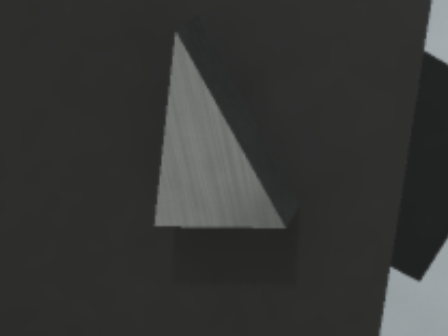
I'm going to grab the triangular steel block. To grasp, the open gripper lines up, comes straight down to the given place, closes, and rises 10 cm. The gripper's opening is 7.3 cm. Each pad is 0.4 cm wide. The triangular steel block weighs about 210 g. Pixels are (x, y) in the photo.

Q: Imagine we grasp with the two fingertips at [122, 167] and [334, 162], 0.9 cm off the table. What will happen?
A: It's held firmly, and lifts cleanly.
